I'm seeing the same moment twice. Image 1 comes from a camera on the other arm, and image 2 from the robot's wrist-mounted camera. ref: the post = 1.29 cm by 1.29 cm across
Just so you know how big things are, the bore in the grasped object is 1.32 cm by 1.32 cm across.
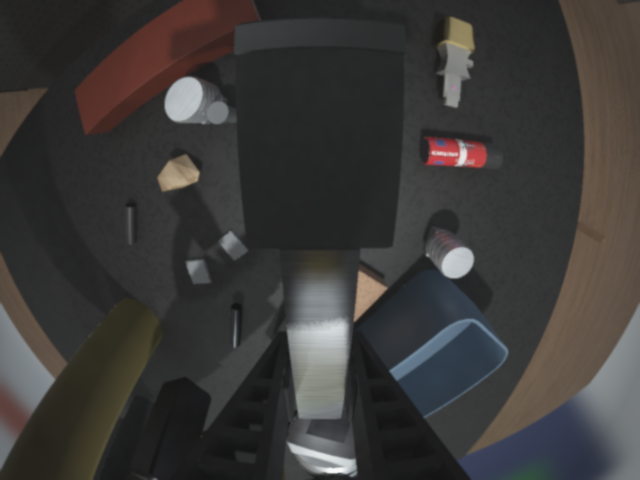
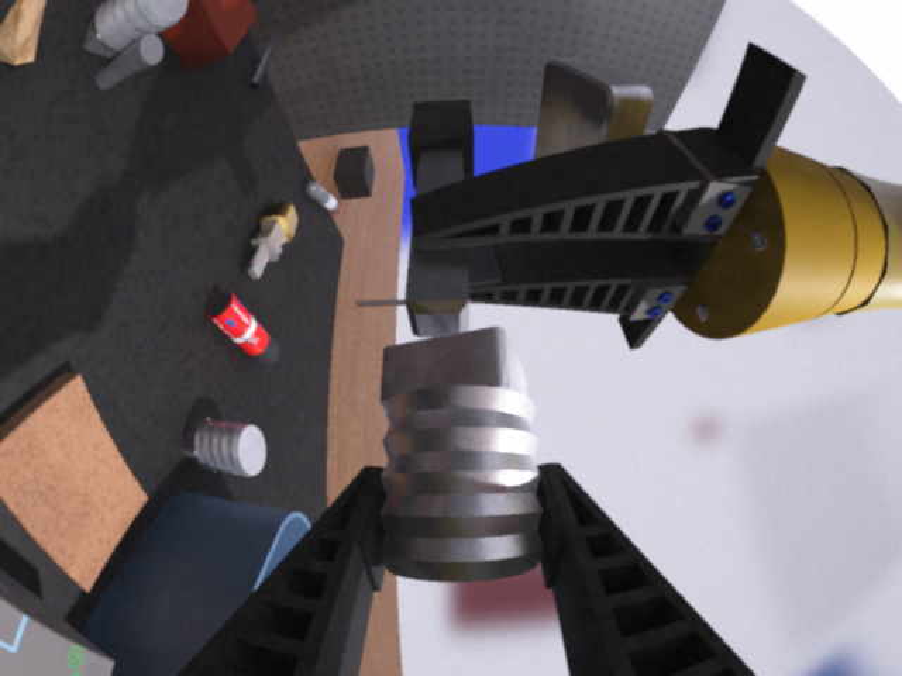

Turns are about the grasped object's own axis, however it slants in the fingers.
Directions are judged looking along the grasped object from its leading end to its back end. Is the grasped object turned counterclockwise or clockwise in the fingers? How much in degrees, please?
clockwise, 18°
